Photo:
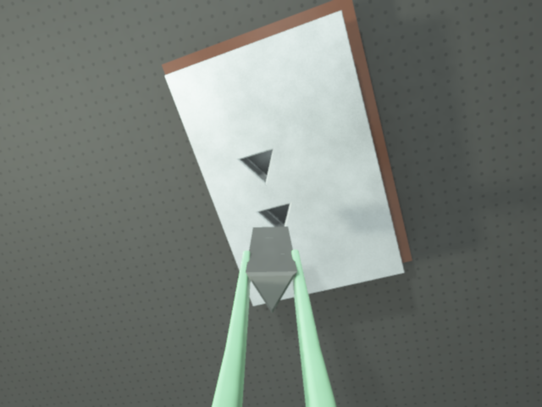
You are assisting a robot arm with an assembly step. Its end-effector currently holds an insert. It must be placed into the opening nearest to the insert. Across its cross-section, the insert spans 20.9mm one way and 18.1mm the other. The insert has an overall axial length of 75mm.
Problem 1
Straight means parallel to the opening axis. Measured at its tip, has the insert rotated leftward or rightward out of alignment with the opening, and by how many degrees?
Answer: Leftward, 4°
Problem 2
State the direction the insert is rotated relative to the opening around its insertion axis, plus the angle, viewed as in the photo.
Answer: clockwise, 17°
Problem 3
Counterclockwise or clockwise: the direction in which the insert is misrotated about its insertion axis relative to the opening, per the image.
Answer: clockwise
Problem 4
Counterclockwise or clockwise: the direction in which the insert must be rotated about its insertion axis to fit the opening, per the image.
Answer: counterclockwise
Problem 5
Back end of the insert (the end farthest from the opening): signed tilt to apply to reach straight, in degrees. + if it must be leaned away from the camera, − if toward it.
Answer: 9°
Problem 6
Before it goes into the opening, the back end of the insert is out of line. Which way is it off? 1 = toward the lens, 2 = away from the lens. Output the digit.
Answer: 1
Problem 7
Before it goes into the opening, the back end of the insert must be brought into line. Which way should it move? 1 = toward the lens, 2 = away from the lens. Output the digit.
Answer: 2
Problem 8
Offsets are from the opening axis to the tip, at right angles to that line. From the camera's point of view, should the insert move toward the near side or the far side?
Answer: Toward the far side.
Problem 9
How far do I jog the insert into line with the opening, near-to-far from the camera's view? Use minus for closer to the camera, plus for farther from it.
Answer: +3 mm
